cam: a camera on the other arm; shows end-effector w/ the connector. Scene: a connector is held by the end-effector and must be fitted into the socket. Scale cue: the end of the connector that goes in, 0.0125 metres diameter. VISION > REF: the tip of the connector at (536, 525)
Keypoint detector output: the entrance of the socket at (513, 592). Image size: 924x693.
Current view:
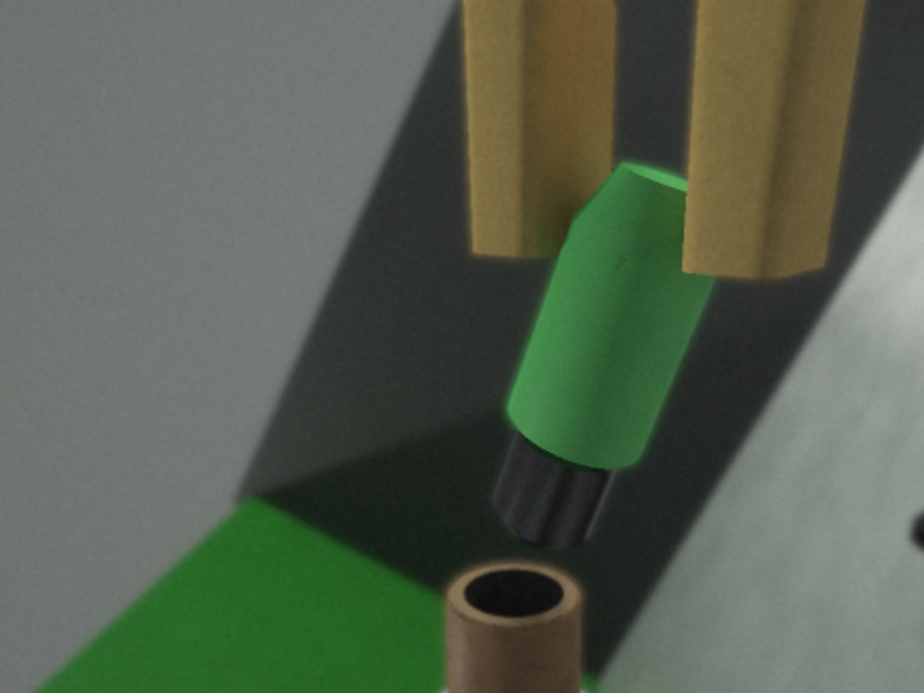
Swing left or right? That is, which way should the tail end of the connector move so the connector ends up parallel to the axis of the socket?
left

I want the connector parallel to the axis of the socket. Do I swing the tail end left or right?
left

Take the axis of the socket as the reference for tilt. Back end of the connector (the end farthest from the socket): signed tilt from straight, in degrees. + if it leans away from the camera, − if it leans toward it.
-13°

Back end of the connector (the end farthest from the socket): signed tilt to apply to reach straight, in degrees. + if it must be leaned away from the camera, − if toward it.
13°

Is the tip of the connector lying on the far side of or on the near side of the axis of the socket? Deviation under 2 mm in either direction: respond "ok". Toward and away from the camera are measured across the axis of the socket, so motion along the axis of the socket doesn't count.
near side

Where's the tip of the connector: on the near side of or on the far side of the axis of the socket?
near side

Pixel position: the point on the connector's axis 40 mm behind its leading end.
(655, 215)

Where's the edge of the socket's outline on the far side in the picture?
(514, 569)

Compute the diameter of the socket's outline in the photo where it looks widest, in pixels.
101 px

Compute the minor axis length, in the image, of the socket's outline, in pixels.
49 px

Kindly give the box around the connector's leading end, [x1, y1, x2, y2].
[502, 502, 571, 549]

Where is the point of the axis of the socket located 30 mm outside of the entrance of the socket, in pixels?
(513, 361)

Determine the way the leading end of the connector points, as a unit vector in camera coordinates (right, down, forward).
[-0.30, 0.90, 0.32]

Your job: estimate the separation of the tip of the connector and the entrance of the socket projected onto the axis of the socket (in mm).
10.7 mm

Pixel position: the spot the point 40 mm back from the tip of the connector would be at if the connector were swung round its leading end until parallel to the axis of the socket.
(538, 190)

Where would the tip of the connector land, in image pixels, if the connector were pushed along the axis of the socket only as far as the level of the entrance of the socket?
(536, 608)

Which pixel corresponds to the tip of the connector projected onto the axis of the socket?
(513, 511)
